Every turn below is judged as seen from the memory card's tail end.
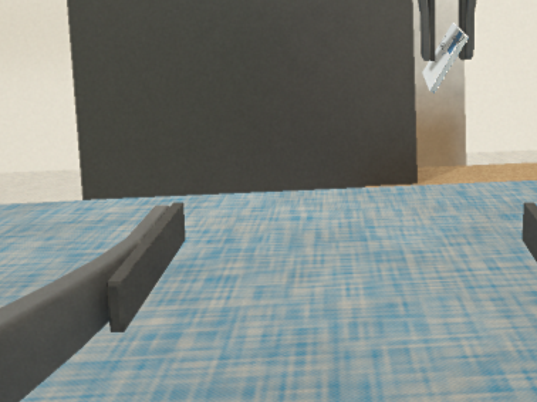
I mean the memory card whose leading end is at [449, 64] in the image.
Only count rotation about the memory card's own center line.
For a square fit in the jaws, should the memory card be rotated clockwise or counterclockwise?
Clockwise

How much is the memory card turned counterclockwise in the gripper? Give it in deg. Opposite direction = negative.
32
